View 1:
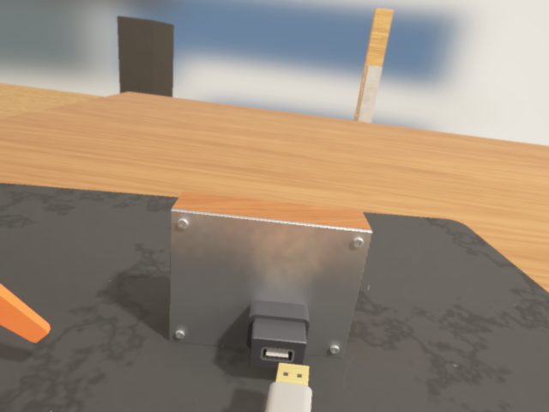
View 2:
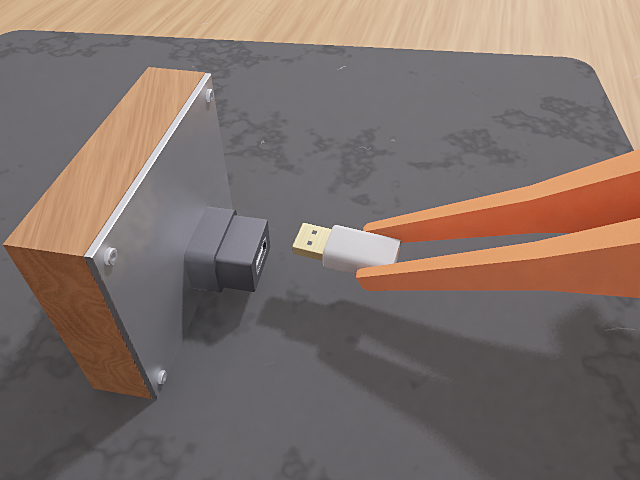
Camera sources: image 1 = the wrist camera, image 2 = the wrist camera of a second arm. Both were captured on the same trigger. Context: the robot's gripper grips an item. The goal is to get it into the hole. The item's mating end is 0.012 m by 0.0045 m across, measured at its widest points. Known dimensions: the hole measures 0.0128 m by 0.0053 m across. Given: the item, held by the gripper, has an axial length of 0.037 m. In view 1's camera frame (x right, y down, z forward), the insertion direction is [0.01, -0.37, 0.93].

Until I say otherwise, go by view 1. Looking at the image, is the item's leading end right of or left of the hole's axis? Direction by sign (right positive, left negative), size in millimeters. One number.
+7
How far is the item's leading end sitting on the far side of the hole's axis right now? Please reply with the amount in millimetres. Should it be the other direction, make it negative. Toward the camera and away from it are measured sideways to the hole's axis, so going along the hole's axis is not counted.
-5
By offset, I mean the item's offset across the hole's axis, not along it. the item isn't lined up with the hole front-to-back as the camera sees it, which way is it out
forward, toward the camera
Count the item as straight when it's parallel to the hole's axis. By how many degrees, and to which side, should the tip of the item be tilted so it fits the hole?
8° to the left
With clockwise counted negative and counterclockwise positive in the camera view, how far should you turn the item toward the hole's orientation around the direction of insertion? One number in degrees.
-6°
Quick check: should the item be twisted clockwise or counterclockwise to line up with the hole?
clockwise
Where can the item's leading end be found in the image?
(293, 368)
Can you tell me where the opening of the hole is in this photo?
(277, 354)
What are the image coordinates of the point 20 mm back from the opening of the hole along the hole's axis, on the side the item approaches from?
(277, 392)
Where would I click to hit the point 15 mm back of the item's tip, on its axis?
(289, 399)
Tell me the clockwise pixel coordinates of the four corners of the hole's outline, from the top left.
(263, 348), (292, 351), (291, 360), (262, 358)
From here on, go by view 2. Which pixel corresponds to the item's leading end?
(297, 237)
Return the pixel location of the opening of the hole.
(261, 255)
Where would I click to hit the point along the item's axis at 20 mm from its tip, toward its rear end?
(349, 250)
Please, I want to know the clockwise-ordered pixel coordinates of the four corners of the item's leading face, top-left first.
(302, 222), (303, 229), (292, 253), (291, 246)
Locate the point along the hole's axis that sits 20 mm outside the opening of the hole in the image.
(313, 262)
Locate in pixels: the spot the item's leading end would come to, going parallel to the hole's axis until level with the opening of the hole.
(264, 233)
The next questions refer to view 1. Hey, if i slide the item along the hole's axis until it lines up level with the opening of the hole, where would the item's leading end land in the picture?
(292, 345)
